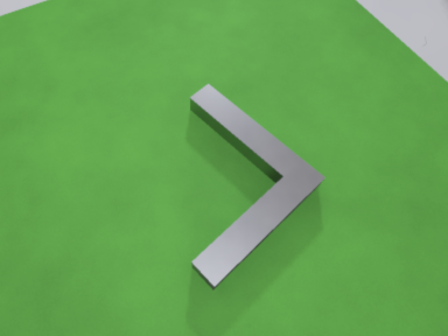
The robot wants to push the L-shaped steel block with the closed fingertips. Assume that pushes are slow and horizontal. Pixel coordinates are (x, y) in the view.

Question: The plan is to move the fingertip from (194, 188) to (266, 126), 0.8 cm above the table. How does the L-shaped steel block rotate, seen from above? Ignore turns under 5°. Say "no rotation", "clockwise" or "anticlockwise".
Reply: clockwise
